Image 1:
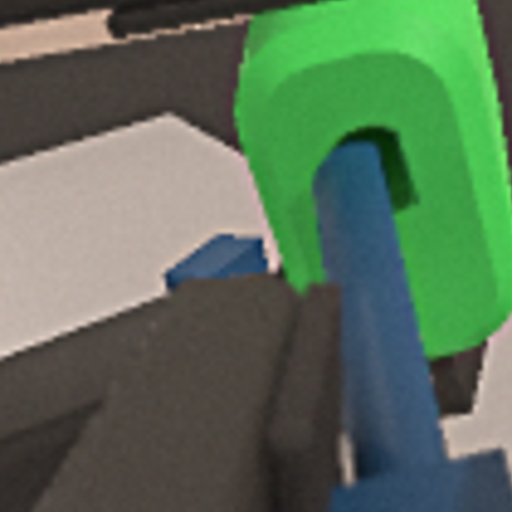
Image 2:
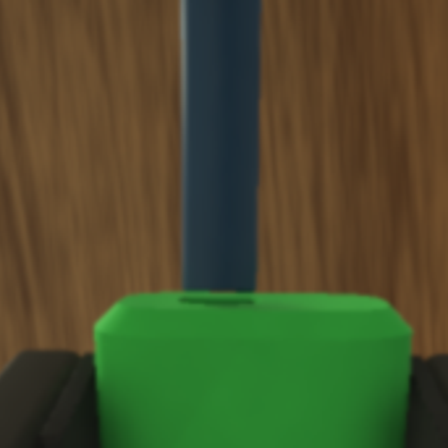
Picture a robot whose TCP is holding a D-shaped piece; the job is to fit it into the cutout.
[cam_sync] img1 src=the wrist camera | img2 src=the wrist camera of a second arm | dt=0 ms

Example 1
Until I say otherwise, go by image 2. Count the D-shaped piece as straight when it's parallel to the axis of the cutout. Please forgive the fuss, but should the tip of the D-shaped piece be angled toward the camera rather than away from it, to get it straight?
No

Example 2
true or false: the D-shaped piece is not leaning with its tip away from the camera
true

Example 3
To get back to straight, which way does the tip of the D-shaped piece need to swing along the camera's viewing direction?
Away from the camera

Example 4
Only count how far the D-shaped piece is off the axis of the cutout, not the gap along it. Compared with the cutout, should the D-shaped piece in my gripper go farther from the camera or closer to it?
It should go farther from the camera.

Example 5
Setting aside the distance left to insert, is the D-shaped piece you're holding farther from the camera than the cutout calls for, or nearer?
Nearer
